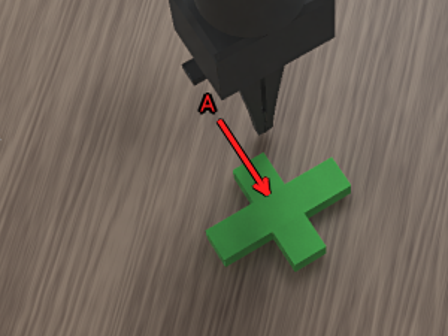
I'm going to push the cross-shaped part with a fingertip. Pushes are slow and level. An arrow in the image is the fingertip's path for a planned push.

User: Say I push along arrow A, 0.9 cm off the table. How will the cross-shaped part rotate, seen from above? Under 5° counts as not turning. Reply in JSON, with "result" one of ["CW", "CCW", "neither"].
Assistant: {"result": "neither"}

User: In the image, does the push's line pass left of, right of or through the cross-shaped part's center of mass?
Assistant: Through it

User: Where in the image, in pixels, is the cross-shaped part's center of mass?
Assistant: (279, 211)

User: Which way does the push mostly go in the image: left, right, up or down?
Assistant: down

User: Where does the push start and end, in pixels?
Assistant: From (220, 121) to (266, 192)
